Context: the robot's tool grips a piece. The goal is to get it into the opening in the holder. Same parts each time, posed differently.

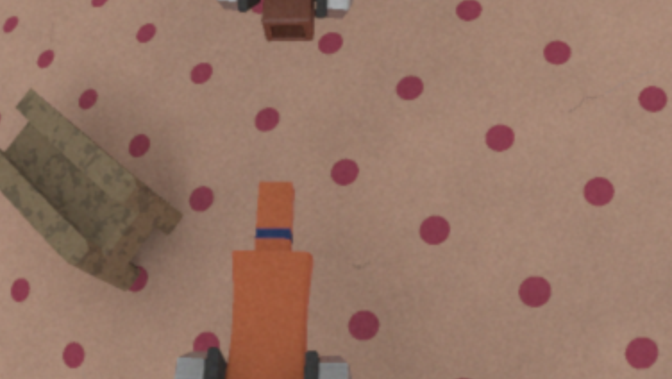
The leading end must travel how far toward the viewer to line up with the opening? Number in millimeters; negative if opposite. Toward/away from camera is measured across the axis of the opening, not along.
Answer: 0.0

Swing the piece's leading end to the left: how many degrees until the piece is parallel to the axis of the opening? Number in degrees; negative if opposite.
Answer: 0

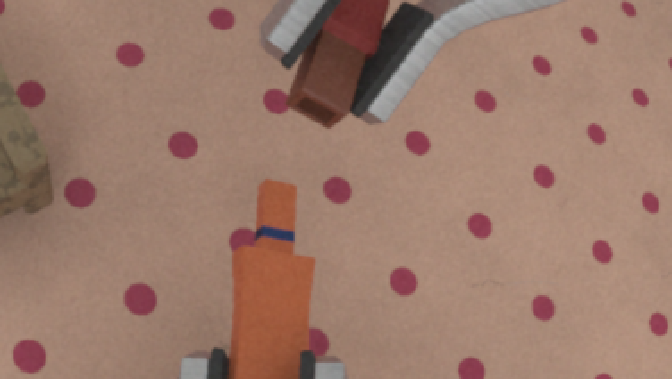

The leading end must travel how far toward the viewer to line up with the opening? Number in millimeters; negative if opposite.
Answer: 5.4

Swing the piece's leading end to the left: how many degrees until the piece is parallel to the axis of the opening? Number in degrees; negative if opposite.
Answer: -14

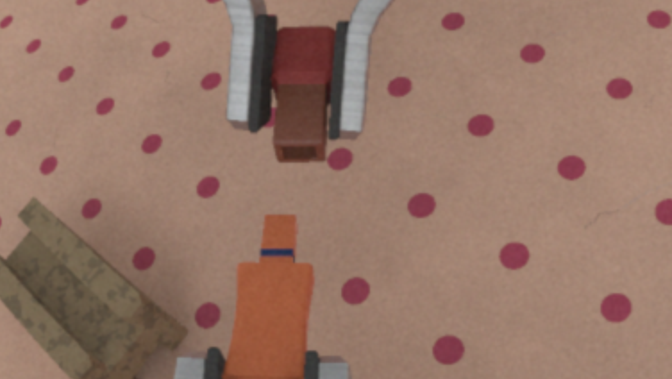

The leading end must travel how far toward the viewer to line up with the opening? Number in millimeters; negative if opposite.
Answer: 3.7

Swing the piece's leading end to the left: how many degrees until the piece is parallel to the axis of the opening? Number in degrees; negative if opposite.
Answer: 1

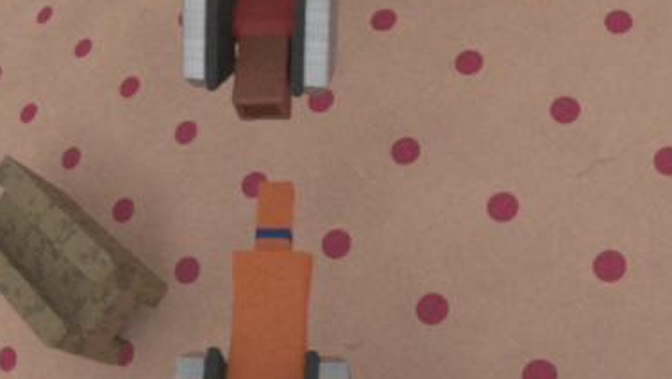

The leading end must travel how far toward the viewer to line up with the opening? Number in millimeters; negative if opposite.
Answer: 2.2

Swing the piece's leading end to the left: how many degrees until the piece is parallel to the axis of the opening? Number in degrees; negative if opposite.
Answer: 0

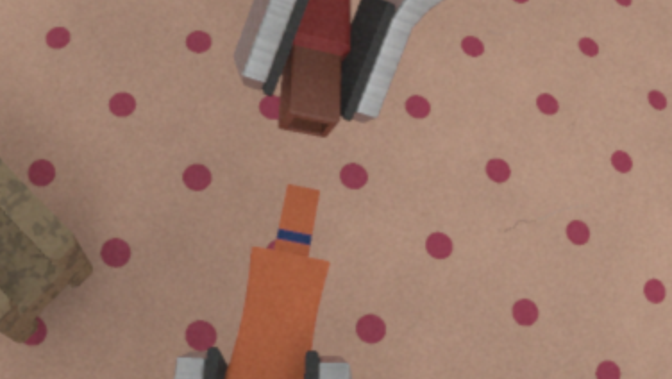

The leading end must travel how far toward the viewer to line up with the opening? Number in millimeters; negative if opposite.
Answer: 1.5

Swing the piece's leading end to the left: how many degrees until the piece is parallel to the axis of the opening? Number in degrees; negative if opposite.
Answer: 8

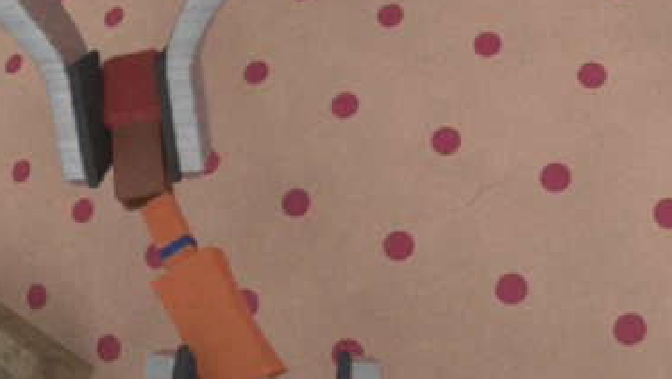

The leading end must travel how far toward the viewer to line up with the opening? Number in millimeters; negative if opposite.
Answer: -4.3

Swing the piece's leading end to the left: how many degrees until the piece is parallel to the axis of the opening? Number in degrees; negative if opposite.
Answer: -17

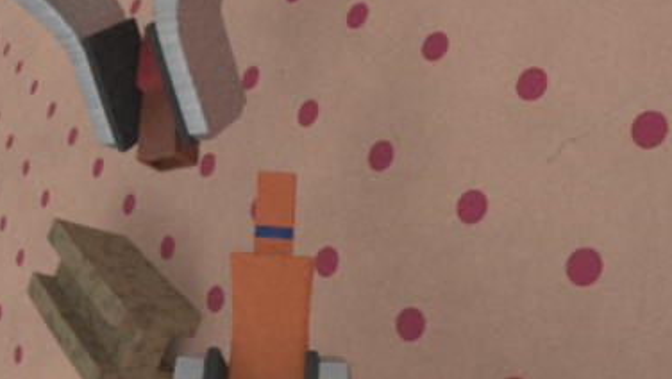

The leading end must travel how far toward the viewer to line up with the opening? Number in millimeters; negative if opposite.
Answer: -17.1

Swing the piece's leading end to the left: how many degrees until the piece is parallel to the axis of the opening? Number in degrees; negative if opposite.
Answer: 1

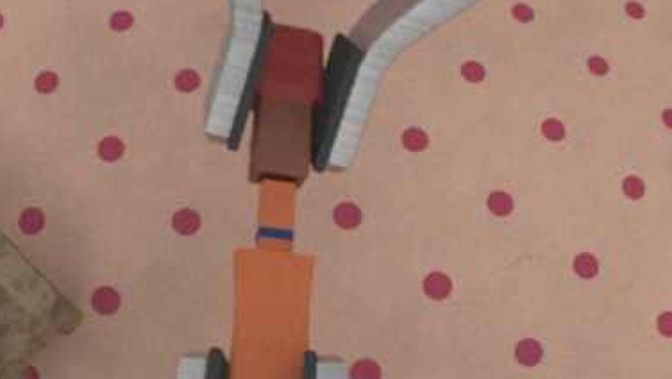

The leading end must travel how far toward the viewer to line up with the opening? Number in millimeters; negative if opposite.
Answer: 0.1

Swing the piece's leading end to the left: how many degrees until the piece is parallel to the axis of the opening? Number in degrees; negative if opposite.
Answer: 0
